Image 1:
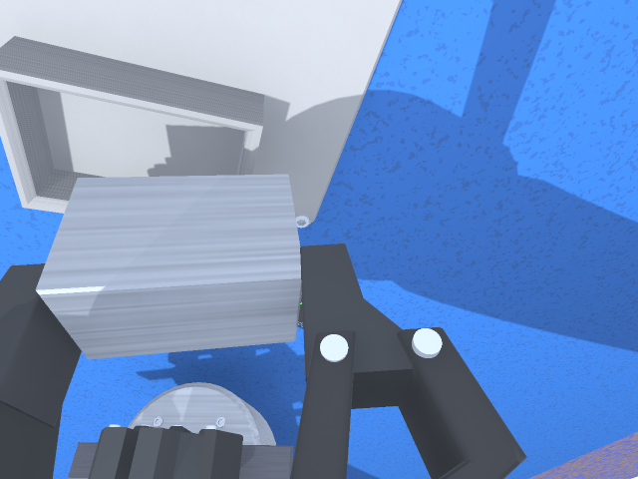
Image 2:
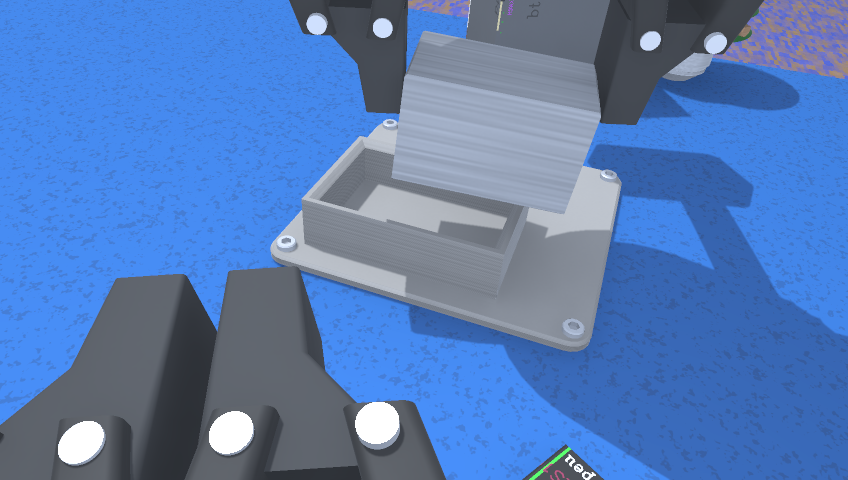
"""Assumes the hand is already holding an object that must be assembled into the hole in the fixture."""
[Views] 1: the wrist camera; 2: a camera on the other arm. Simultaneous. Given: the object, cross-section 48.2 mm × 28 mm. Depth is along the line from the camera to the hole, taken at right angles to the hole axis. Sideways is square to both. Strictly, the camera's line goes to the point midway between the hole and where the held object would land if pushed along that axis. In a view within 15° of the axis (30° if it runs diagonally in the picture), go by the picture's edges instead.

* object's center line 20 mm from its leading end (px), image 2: (496, 108)
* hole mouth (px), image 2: (423, 188)
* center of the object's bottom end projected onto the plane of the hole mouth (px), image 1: (200, 185)
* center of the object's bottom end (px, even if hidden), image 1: (194, 215)
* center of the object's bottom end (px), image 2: (481, 169)
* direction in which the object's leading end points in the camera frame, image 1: [-0.14, -0.75, 0.65]
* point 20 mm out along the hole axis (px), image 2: (428, 131)
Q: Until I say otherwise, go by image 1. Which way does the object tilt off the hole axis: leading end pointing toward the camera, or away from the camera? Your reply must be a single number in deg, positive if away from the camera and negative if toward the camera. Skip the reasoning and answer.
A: -1
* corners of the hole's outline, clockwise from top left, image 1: (1, 84), (246, 135), (228, 229), (33, 200)
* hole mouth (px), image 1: (135, 169)
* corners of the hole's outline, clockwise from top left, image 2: (365, 142), (522, 181), (494, 243), (317, 195)
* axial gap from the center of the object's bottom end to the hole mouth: 13 mm
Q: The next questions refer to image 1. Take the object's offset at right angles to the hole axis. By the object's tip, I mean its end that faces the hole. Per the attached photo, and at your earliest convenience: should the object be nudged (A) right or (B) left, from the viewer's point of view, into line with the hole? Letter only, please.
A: B
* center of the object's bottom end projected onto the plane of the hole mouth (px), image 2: (476, 204)
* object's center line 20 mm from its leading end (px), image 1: (190, 277)
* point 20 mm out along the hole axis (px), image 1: (114, 220)
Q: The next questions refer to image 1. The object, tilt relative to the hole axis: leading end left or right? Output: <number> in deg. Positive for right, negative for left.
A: -5
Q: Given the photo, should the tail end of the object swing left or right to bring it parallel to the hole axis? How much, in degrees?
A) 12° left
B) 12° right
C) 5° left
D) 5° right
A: C
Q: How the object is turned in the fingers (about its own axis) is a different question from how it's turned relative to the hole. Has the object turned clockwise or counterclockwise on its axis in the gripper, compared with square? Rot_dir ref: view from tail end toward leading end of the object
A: clockwise
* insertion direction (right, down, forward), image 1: [-0.07, -0.72, 0.69]
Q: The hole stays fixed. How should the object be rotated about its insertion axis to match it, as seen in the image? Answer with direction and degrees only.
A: clockwise 11 degrees
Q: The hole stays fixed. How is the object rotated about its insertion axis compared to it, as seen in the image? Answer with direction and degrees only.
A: counterclockwise 11 degrees
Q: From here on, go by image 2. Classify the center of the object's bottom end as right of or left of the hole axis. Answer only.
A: right
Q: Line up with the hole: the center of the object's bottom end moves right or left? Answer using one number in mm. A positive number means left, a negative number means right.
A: 17
